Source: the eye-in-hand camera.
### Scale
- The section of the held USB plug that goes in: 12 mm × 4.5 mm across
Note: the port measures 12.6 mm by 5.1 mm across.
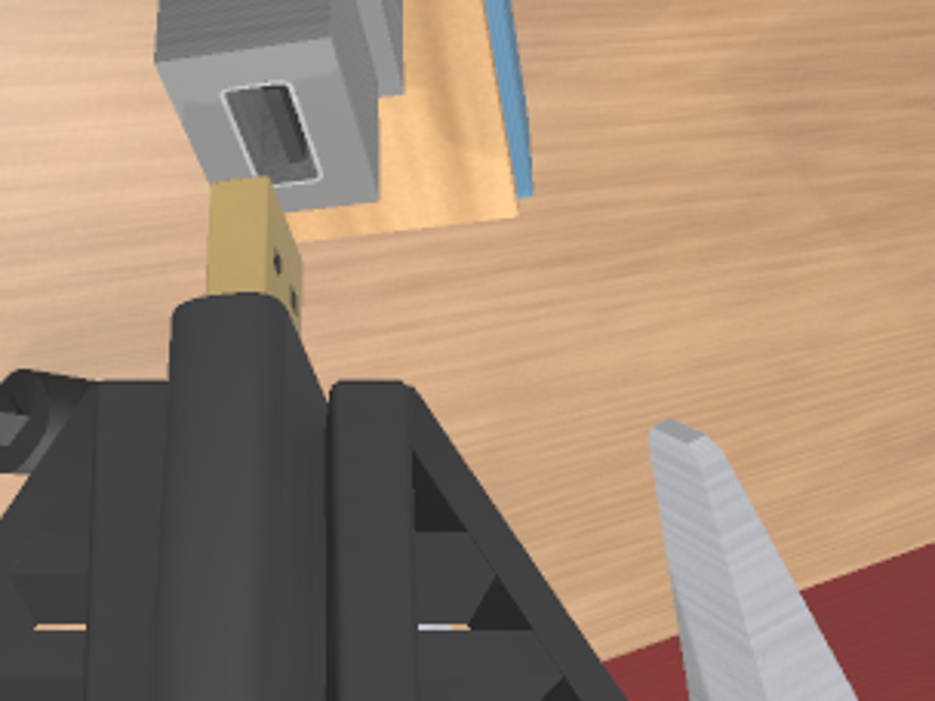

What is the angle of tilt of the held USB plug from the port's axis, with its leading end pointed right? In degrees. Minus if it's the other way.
0
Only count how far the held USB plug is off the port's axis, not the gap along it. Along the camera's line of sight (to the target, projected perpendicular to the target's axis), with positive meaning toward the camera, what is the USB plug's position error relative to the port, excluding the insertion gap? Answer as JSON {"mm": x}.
{"mm": 1.8}
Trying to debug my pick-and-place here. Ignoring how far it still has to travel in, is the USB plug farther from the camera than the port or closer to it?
Closer
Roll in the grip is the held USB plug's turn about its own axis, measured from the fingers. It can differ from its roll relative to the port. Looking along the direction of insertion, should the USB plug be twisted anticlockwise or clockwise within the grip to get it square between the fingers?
clockwise
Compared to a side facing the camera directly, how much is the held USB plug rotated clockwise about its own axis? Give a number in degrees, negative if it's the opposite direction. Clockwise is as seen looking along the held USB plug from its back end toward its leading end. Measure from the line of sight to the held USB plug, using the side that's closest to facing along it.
-15
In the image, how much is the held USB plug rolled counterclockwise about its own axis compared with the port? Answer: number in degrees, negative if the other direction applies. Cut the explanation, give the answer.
0
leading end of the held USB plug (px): [258, 222]
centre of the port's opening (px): [273, 136]
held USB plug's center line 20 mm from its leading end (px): [250, 453]
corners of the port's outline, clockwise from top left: [223, 91], [286, 82], [320, 178], [261, 185]
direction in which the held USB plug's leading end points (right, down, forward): [0.03, -0.88, 0.47]
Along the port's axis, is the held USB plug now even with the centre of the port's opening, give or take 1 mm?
no
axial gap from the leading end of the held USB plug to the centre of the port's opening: 9.8 mm
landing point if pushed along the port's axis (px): [262, 122]
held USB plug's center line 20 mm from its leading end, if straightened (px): [250, 453]
